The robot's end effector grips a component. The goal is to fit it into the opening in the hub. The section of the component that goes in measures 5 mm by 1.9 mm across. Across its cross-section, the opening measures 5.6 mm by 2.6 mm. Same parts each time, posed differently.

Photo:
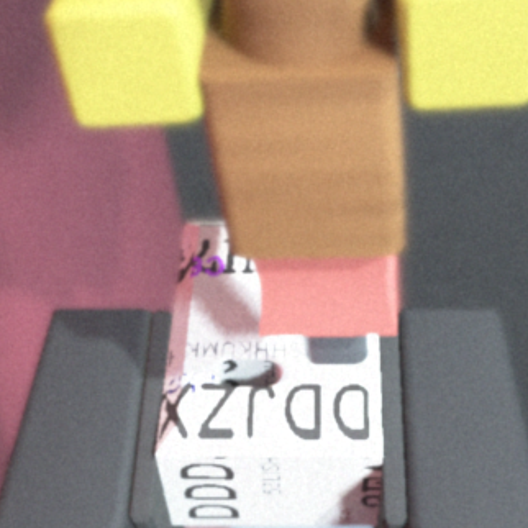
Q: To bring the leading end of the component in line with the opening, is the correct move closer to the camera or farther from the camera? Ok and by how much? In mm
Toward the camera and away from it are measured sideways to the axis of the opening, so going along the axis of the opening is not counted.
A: Farther, 5.5 mm
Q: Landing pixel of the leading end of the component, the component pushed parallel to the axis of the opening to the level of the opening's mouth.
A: [335, 427]

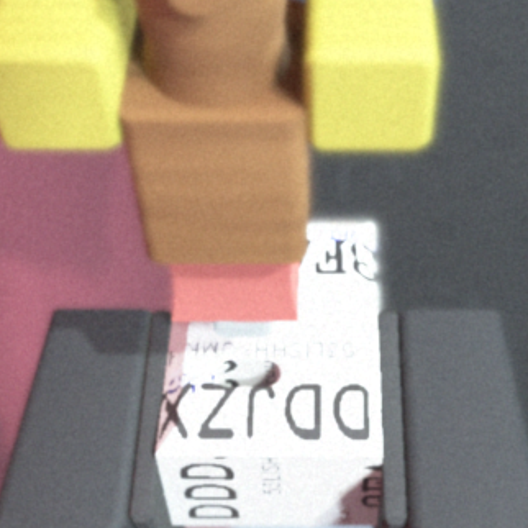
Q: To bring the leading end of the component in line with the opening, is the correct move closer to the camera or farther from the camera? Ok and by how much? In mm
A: 0.0 mm
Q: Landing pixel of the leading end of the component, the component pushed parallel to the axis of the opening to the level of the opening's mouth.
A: [247, 371]

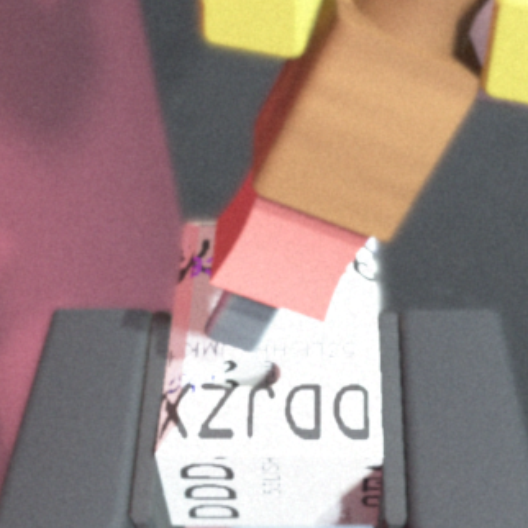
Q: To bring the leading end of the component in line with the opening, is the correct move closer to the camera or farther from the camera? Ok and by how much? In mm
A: Farther, 1.0 mm
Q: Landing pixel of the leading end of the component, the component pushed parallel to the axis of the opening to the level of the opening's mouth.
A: [236, 383]

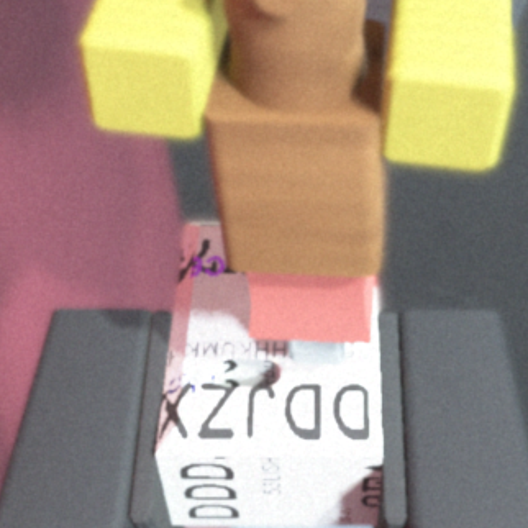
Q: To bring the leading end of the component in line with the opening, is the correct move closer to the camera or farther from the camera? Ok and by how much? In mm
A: Farther, 1.2 mm
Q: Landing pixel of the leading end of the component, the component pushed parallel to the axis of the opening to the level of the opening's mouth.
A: [318, 379]

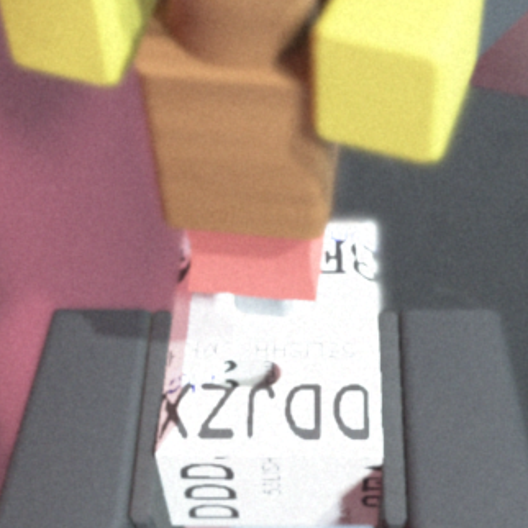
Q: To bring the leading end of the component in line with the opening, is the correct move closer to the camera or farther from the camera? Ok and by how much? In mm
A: Farther, 0.3 mm
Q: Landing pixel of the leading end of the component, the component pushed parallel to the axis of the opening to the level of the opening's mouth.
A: [268, 371]

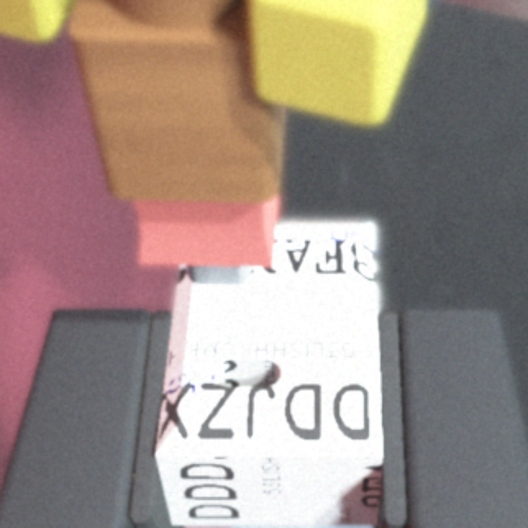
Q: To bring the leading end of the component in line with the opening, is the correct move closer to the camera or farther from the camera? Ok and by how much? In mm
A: Closer, 0.9 mm
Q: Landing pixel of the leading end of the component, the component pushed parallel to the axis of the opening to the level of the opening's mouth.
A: [230, 364]

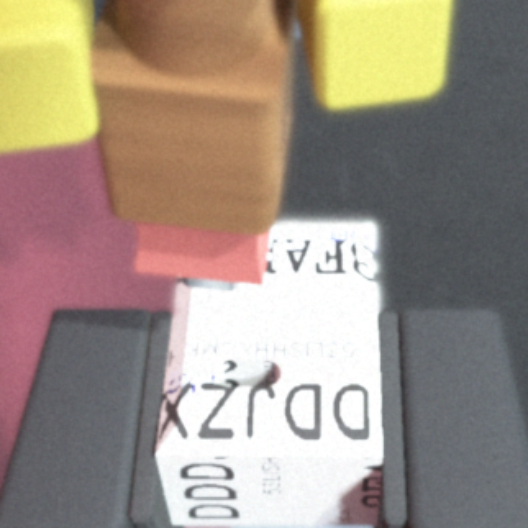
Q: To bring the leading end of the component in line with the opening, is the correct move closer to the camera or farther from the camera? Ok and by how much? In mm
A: Closer, 2.2 mm
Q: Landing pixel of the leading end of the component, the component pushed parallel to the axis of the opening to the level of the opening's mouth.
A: [220, 352]

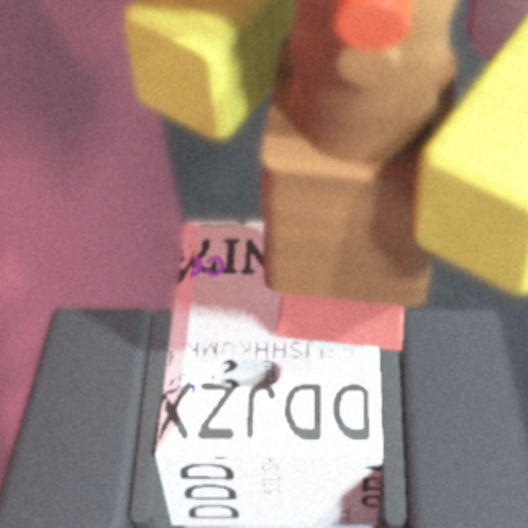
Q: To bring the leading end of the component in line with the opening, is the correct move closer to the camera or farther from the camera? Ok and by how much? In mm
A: Farther, 0.9 mm
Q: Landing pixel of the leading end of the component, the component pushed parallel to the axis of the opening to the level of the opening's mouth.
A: [337, 376]
